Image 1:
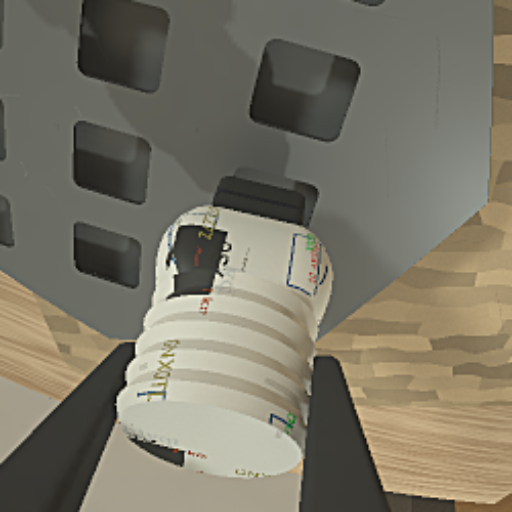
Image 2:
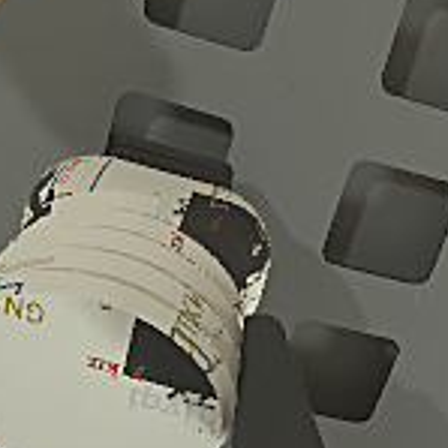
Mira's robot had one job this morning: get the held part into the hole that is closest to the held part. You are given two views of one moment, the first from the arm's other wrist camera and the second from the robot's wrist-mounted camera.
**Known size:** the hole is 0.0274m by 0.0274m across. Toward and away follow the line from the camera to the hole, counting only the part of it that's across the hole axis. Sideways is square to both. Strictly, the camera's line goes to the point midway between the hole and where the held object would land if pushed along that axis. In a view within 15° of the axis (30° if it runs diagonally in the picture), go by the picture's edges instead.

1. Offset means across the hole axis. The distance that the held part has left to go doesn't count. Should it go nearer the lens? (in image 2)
Yes
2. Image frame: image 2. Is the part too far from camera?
Yes
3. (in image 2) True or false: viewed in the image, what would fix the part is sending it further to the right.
False
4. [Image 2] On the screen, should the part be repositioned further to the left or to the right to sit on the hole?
It should be repositioned further to the left.
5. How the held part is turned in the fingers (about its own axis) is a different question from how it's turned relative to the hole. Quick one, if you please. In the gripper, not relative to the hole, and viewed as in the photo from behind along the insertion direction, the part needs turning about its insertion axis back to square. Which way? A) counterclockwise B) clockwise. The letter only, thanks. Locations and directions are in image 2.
A
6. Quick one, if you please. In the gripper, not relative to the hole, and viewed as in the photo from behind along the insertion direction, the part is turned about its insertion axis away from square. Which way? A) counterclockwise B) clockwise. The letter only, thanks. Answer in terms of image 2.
B
